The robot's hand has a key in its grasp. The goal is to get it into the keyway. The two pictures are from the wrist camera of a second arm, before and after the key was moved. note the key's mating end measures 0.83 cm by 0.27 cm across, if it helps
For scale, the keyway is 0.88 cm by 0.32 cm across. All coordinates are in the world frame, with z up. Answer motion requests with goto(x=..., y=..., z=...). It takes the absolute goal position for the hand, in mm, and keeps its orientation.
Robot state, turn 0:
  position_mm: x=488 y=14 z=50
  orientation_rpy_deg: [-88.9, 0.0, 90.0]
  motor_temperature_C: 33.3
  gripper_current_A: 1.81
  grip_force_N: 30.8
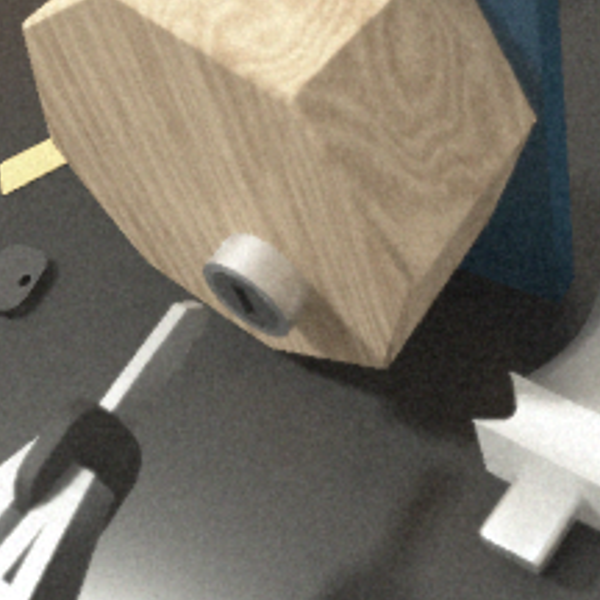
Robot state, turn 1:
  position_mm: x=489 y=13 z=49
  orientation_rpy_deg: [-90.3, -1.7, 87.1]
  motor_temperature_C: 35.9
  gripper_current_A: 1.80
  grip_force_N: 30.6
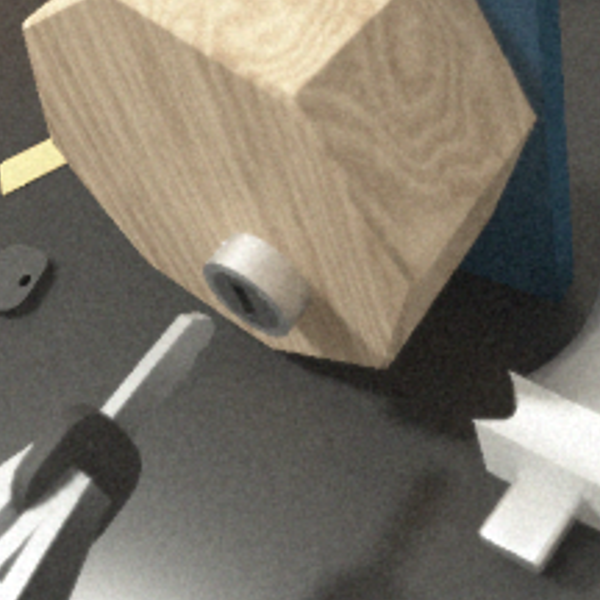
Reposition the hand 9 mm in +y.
goto(x=489, y=22, z=49)
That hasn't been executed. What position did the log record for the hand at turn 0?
x=488 y=14 z=50
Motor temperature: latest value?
35.9 C
